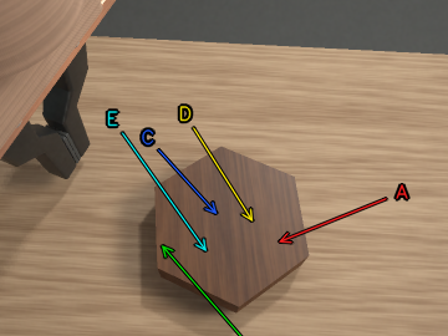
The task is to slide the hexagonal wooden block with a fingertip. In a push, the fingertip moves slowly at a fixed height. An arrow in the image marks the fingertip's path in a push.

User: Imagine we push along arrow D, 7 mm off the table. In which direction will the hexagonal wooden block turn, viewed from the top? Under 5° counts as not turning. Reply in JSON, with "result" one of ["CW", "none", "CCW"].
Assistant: {"result": "CW"}
